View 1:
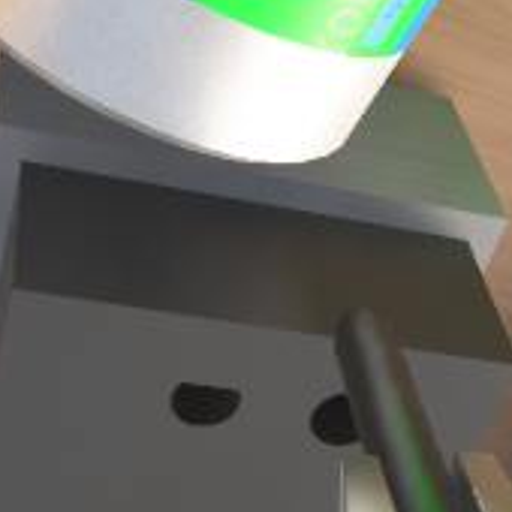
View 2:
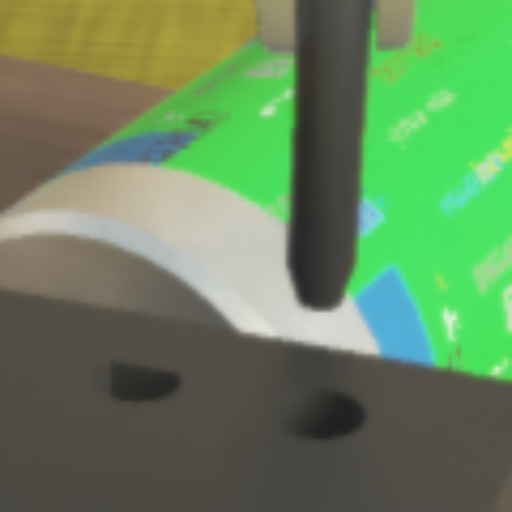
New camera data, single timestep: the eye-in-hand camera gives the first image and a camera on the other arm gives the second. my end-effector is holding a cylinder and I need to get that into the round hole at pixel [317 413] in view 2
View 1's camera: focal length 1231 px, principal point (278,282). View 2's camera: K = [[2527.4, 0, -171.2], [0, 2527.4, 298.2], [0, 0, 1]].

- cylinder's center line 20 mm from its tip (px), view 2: (328,130)
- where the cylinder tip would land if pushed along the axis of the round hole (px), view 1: (355,310)
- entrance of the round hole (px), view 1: (345,419)
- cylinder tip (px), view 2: (319,302)

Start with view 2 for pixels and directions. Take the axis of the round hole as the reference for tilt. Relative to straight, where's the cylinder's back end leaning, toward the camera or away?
It's leaning away from the camera.
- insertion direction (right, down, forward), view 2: [0.05, 0.87, 0.49]
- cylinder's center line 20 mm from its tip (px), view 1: (391,422)

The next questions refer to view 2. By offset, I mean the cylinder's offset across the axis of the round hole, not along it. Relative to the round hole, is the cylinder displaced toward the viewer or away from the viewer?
Away from the viewer
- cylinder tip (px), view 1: (358,322)
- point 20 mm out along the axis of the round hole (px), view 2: (326,243)
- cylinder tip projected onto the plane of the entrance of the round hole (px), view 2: (318,321)
